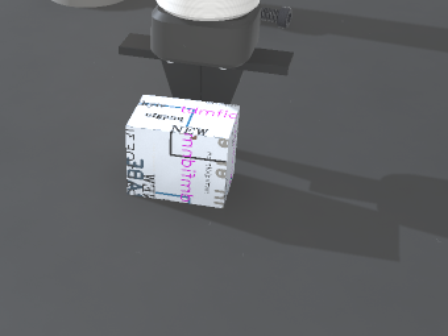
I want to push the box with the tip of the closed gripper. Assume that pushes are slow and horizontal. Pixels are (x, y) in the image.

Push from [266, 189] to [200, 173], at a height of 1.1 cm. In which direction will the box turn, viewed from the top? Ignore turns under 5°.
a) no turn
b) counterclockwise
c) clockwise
a

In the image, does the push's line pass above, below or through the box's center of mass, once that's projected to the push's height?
Through it

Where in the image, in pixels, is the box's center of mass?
[182, 150]

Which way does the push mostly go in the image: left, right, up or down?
left
